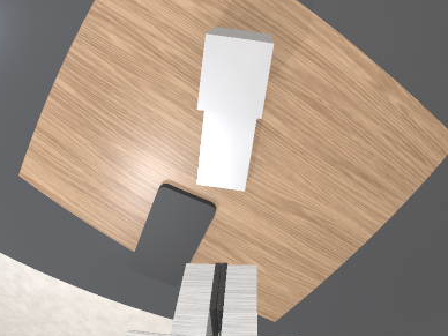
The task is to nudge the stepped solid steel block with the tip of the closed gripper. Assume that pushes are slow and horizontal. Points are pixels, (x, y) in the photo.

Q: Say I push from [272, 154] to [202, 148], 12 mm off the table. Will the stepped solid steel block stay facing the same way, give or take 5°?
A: No

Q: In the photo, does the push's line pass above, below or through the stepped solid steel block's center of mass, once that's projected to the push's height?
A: Below it

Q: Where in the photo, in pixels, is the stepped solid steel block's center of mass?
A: [233, 89]
